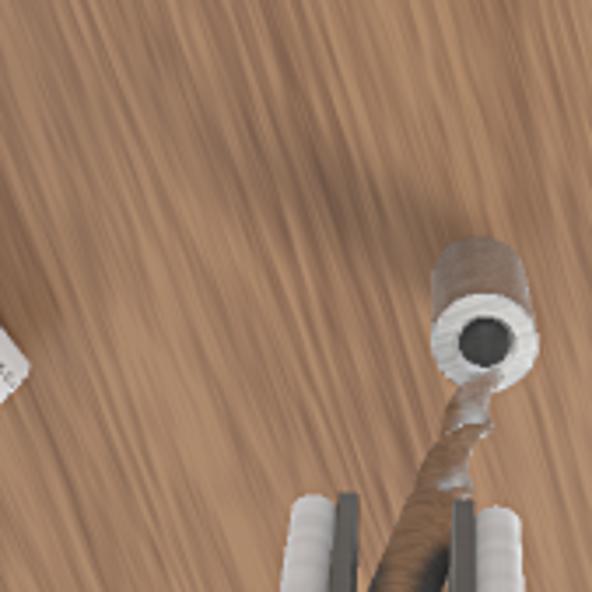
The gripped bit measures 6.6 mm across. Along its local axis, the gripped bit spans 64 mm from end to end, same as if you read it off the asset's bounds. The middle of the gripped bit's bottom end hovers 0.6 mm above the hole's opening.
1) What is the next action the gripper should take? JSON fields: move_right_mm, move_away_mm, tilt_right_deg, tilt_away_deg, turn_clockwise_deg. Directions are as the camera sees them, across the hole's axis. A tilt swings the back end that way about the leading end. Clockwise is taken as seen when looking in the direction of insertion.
{"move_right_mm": 0.7, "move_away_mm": -5.2, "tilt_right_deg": 10, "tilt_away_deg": 2, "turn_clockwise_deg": 0}
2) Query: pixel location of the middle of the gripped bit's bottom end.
[483, 384]
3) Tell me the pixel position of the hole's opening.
[484, 345]
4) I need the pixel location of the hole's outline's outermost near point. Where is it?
[482, 320]
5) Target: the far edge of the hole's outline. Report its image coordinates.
[487, 369]
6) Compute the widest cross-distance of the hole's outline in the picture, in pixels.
53 px
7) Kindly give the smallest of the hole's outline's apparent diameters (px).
49 px
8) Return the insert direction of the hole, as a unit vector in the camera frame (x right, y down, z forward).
[0.07, -0.25, 0.97]
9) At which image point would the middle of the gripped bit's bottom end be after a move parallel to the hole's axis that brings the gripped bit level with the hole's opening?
[483, 382]
